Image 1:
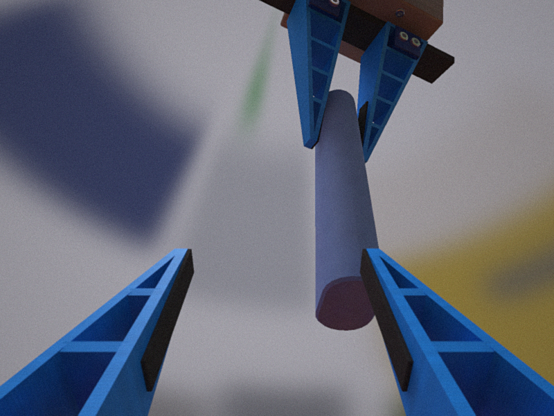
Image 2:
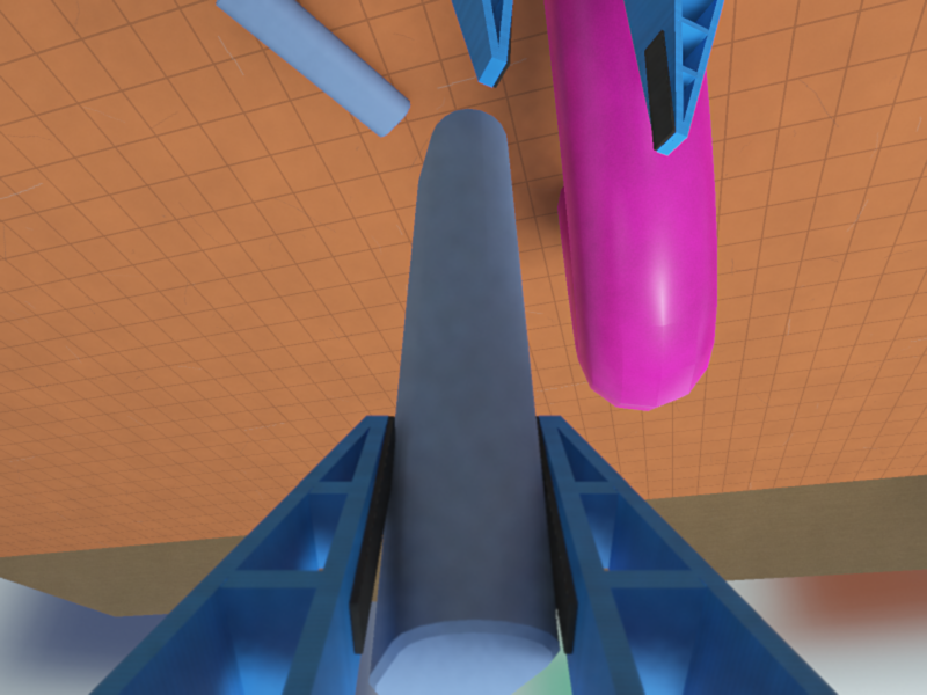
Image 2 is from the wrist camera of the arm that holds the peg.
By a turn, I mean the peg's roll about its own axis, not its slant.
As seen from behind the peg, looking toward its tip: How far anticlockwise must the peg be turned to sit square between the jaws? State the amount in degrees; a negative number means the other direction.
17

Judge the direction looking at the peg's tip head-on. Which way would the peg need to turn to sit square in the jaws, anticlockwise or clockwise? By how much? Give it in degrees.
17° clockwise

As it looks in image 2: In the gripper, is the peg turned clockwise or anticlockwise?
Clockwise

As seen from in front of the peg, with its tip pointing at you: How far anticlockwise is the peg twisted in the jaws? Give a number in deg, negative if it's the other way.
17
